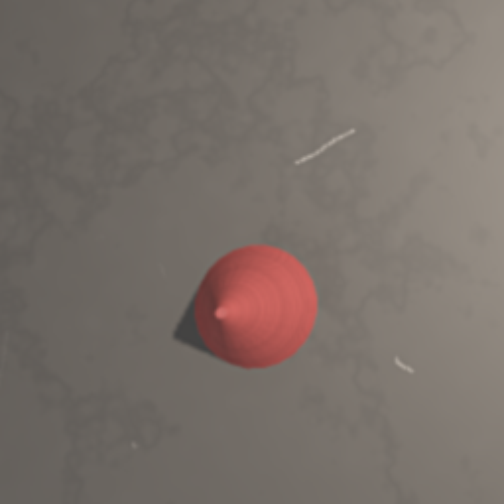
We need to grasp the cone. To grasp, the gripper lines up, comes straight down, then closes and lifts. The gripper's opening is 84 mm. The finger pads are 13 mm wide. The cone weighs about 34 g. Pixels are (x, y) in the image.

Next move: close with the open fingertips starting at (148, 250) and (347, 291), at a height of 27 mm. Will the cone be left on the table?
Yes
